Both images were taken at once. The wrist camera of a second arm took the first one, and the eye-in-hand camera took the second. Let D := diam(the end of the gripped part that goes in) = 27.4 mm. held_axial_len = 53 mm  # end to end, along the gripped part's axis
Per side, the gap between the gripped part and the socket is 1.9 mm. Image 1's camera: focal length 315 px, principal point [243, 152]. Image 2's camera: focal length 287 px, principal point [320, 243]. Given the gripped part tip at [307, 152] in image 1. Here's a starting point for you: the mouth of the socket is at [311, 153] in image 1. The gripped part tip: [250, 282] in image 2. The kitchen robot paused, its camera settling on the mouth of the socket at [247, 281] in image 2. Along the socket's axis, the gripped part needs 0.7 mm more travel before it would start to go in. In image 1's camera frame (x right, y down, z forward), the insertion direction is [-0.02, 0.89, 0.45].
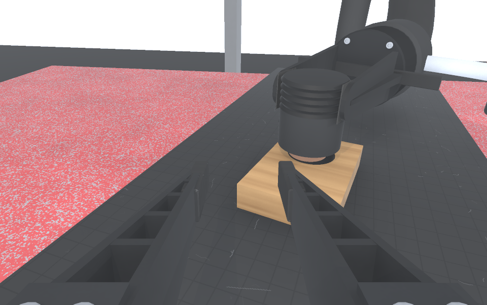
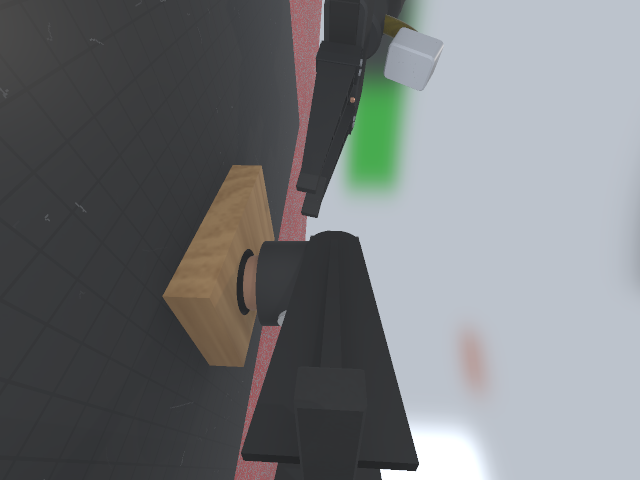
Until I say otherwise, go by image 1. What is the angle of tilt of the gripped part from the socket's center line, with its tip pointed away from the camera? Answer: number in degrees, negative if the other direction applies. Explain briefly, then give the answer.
If it were straight, the gripped part would be seen about 64° from end-on
It's seen about 62° from end-on
Its back end leans 64 - 62 = 2° toward the camera, so its tip points away from the camera
Final answer: 2
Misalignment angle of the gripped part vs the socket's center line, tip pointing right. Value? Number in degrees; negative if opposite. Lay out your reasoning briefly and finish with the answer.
Tip at [307, 152]
50 mm back along its center line: [315, 81]
If it were straight, that would be at [316, 81]
The difference has a component of 1.0 px left
At about 1.64 px/mm, that's 1.0 / 1.64 = 0.6 mm
Its back end leans asin(0.6 / 50) = 1° that way, so its tip points right
Final answer: 1
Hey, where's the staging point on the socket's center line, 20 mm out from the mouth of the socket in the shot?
[314, 126]
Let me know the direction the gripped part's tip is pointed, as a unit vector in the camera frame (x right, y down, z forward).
[0.00, 0.87, 0.49]
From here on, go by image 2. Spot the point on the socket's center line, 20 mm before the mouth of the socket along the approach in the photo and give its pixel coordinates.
[287, 282]
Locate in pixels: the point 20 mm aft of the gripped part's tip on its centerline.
[289, 282]
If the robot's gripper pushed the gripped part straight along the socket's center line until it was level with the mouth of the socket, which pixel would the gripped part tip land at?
[249, 282]
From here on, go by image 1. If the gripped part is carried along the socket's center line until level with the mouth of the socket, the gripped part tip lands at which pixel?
[307, 153]
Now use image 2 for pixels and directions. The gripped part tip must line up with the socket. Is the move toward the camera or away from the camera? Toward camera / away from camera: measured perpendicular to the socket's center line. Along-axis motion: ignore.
toward
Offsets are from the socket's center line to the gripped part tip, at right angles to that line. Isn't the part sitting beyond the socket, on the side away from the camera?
Yes
